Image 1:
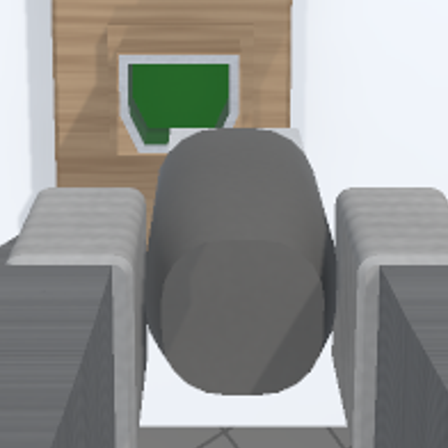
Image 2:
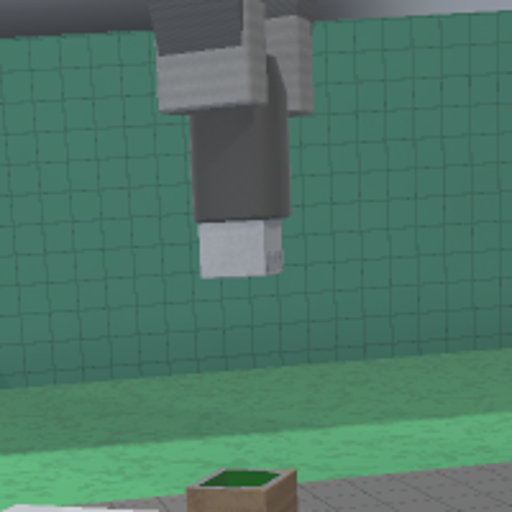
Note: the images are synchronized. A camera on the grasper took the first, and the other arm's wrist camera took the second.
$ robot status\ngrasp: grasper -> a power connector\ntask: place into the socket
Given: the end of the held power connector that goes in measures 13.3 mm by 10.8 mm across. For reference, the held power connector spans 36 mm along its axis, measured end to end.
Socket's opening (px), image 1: (179, 104)
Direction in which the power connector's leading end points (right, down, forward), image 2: [0.06, 0.98, 0.18]
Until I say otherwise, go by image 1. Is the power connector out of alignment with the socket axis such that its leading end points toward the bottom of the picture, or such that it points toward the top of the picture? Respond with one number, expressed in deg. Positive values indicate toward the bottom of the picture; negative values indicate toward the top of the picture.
-1
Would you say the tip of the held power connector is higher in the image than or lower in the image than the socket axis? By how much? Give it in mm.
Higher, 0.2 mm
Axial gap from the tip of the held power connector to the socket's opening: 34.7 mm
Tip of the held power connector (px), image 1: (234, 176)
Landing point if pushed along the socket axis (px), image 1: (228, 102)
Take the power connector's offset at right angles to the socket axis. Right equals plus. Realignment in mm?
-6.6 mm
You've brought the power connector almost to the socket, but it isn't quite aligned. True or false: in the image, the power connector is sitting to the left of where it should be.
False
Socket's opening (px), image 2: (242, 478)
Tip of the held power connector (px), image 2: (244, 275)
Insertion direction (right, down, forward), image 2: [0.07, 0.98, 0.17]
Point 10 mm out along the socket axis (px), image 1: (177, 122)
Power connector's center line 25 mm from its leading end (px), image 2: (238, 127)
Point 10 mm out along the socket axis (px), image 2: (239, 422)
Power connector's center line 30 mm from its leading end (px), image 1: (240, 287)
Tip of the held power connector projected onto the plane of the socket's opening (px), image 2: (254, 470)
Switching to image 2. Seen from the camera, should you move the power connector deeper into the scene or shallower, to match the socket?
Shallower
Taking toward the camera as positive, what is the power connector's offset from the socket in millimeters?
-6.2 mm
